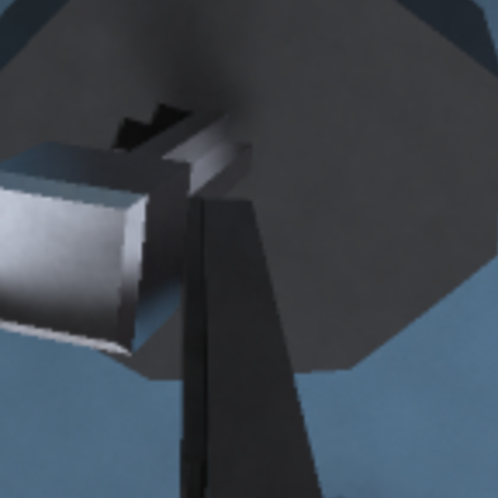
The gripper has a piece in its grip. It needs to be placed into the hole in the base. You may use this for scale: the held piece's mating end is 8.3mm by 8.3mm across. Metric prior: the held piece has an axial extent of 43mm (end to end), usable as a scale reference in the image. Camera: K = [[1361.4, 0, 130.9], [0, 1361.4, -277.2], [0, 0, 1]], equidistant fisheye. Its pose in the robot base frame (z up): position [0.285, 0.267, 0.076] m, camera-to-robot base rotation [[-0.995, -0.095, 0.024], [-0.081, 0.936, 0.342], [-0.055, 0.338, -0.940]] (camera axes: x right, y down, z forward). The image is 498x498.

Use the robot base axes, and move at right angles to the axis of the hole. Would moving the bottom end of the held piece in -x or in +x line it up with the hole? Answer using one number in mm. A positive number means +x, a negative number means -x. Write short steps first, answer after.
Move right ≈ -4.5 mm, along [-1.00, -0.08, 0.00]
Move away from the camera ≈ 1.2 mm, along [-0.08, 1.00, 0.00]
x: -4.5 × -1.0 + 1.2 × -0.08 = 4.4 mm
Answer: 4.4
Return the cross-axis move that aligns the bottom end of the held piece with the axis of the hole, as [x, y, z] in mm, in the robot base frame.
[4.4, 1.5, 0.0]
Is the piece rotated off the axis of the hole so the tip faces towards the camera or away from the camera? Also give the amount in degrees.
away, 26 degrees
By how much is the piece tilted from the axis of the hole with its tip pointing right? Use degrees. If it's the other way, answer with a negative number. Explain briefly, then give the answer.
Tip at [210, 152]
30 mm back along its center line: [113, 223]
If it were straight, that would be at [207, 375]
The difference has a component of 98.8 px left
At about 12.79 px/mm, that's 98.8 / 12.79 = 7.7 mm
Its tail end leans asin(7.7 / 30) = 15° that way, so its tip points right
Answer: 15
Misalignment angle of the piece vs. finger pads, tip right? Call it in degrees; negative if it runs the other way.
16
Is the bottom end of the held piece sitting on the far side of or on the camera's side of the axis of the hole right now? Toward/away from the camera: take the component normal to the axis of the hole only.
camera's side
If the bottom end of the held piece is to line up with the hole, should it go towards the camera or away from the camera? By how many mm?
away, 1.2 mm
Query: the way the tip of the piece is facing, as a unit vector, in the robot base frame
[-0.29, 0.41, -0.87]
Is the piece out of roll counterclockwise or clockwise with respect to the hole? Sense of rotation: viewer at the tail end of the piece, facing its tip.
counterclockwise
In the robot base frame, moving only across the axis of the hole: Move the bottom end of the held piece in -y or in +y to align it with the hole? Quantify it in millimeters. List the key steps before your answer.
Move right ≈ -4.5 mm, along [-1.00, -0.08, 0.00]
Move away from the camera ≈ 1.2 mm, along [-0.08, 1.00, 0.00]
y: -4.5 × -0.08 + 1.2 × 1.0 = 1.6 mm
Answer: +y, 1.6 mm
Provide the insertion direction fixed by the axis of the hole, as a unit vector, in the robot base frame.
[0.00, 0.00, -1.00]
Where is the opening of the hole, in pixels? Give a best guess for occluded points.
[164, 147]
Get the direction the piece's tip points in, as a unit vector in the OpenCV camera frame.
[0.30, 0.12, 0.95]
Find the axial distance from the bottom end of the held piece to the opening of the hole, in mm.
2.1 mm
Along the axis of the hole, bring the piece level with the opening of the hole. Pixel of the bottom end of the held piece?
[210, 139]
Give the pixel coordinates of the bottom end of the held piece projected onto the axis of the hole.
[164, 160]
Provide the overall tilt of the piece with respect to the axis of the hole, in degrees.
30 degrees
